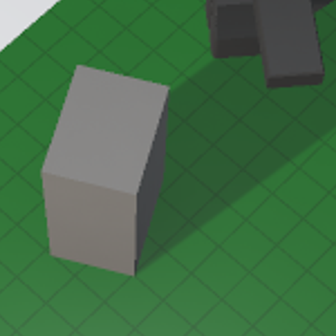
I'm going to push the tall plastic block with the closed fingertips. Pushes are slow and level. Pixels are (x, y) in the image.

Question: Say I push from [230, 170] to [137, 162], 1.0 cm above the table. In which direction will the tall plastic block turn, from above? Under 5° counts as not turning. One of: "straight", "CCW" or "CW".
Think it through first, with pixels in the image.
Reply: In the image, it goes mostly left.
The center of mass is at [107, 175]. Projected to the push's height, it's at [107, 204].
The push's line passes above the center of mass.
Pushing left, above the center of mass, turns it counterclockwise.
Answer: CCW
